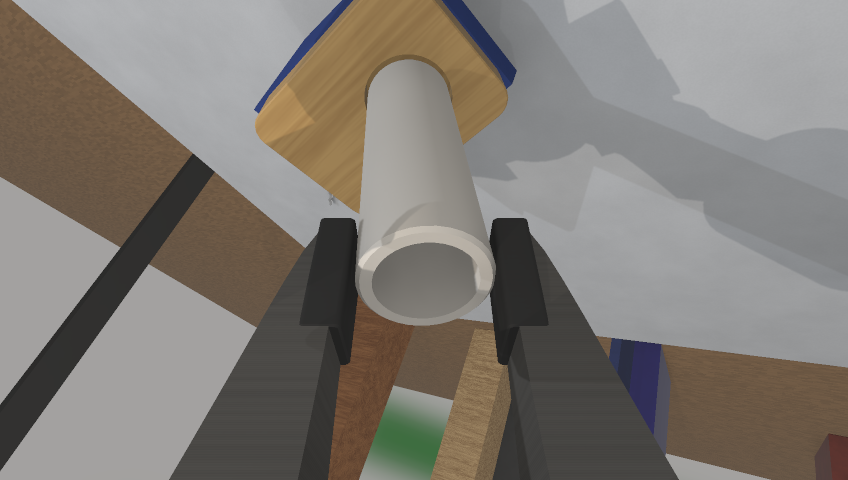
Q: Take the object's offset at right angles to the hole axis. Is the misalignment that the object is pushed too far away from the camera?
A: No

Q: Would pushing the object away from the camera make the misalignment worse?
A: No

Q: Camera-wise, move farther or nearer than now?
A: Farther

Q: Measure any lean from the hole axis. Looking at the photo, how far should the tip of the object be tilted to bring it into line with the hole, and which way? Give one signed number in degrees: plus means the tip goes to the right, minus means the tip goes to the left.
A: 2°

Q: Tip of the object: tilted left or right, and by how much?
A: Left by 2°

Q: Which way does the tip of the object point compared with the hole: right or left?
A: Left
